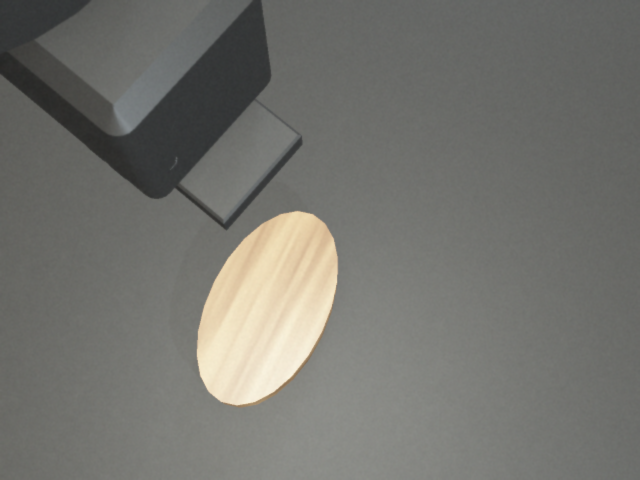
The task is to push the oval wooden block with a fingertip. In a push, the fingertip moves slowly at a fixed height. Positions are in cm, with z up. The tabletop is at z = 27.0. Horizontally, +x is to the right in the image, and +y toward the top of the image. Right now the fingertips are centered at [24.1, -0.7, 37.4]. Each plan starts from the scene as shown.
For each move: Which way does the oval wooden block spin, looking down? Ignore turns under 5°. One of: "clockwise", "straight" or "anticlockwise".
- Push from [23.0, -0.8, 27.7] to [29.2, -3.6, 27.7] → clockwise
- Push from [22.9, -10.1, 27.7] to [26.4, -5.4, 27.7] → straight
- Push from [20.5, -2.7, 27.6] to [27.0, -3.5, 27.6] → straight
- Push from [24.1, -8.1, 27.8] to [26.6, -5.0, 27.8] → straight
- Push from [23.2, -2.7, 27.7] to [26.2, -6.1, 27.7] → anticlockwise
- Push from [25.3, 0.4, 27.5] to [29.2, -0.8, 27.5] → clockwise
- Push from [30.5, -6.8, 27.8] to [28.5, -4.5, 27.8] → straight
